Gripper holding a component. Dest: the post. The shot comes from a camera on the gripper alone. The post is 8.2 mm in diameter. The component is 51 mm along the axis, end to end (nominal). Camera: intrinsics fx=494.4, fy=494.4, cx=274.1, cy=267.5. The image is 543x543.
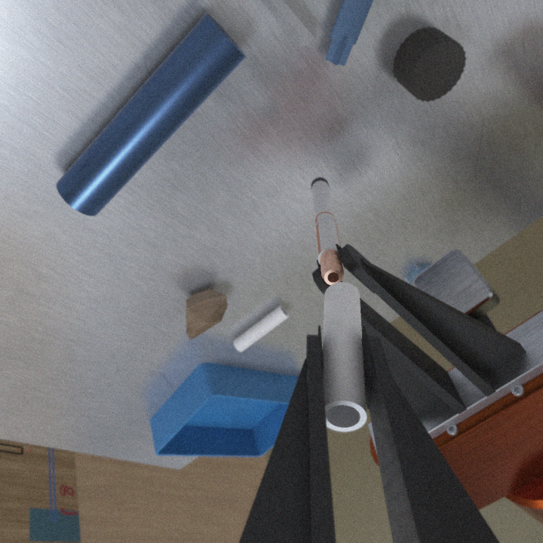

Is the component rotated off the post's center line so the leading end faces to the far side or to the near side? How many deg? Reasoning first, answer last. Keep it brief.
If it were straight, the component would be seen about 30° from end-on
It's seen about 37° from end-on
Its tail end leans 37 - 30 = 7° to the far side, so its leading end points to the near side
Answer: 7° to the near side
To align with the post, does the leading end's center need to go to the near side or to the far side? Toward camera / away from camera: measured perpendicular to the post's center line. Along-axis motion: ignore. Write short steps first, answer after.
Leading end at [342, 295], post at [333, 277]
Gap along the axis ≈ 8.9 mm
Pushed straight on, it lands at [340, 283]
Its miss has a component of 6.8 px to the far side
Scale that way ≈ 2.49 px/mm
Offset = 6.8 / 2.49 = 2.7 mm
Answer: near side
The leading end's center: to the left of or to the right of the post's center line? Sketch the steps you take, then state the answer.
Leading end at [342, 295], post at [333, 277]
Gap along the axis ≈ 8.9 mm
Pushed straight on, it lands at [340, 283]
Its miss has a component of 5.7 px right
Scale that way ≈ 2.84 px/mm
Offset = 5.7 / 2.84 = 2.0 mm
Answer: right
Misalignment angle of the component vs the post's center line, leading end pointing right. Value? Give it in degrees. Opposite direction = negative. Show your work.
Leading end at [342, 295]
50 mm back along its center line: [343, 412]
If it were straight, that would be at [358, 394]
The difference has a component of 18.3 px left
At about 3.98 px/mm, that's 18.3 / 3.98 = 4.6 mm
Its tail end leans asin(4.6 / 50) = 5° that way, so its leading end points right
Answer: 5
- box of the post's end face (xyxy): [324, 269, 342, 285]
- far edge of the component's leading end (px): [344, 309]
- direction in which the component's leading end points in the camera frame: [0.11, -0.55, 0.83]
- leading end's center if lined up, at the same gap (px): [335, 289]
